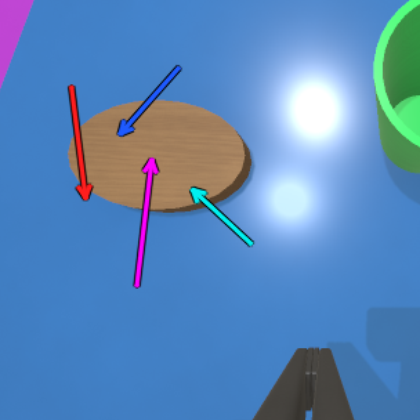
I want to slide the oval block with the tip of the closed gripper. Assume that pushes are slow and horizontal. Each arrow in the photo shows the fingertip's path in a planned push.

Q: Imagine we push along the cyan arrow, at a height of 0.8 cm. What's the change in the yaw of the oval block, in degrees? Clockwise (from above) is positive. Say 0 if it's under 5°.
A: 0
